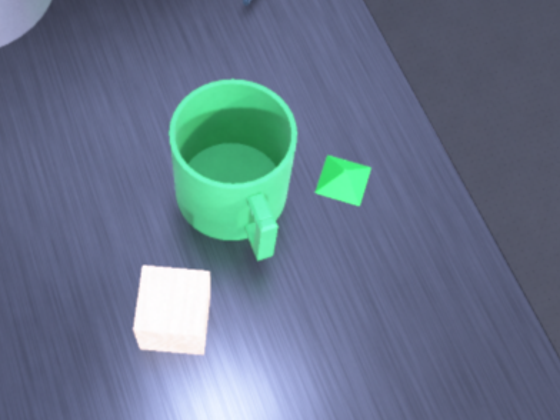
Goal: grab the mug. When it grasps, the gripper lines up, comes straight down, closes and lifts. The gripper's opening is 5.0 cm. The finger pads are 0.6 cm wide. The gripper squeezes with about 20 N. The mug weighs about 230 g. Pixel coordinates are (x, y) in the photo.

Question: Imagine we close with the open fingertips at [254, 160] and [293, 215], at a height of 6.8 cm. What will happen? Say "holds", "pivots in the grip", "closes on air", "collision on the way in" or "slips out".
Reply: holds
